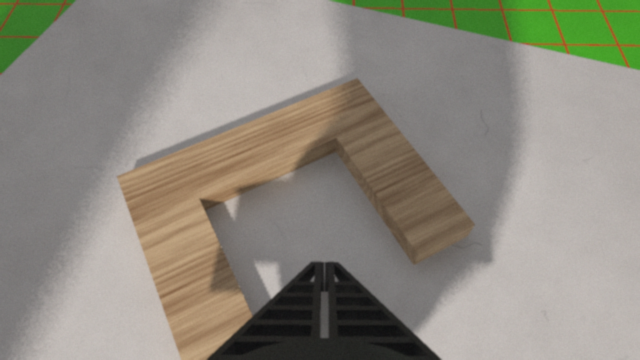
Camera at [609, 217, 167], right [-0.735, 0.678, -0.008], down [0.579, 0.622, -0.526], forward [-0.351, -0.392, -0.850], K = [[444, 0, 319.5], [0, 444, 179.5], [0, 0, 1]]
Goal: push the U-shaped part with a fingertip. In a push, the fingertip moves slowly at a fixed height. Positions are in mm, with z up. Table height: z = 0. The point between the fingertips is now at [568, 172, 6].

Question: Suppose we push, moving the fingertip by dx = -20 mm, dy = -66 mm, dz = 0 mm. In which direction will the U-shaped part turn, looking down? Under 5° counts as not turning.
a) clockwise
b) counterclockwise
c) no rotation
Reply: c
